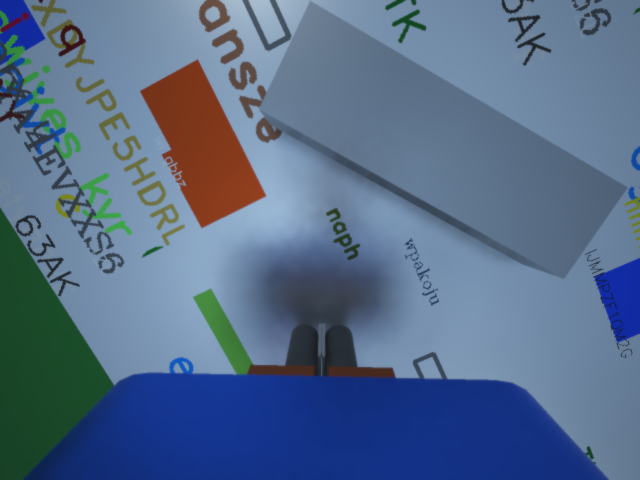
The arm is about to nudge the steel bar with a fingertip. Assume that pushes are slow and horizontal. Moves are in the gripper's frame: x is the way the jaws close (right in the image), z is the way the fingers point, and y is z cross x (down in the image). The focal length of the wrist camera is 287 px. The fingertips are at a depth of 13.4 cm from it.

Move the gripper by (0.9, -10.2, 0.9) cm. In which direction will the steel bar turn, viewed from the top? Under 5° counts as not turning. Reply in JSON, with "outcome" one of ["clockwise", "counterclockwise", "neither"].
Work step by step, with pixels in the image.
The push goes from (321, 336) to (347, 103).
In the image, it goes mostly up.
The center of mass is at (433, 153).
The push's line passes left of the center of mass.
Pushing up, left of the center of mass, turns it clockwise.
Answer: {"outcome": "clockwise"}

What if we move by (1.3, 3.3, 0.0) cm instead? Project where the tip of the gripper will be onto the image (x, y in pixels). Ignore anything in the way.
(346, 395)

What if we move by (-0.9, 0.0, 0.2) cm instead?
(303, 333)

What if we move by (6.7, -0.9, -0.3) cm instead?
(472, 324)

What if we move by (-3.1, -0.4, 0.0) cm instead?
(256, 327)
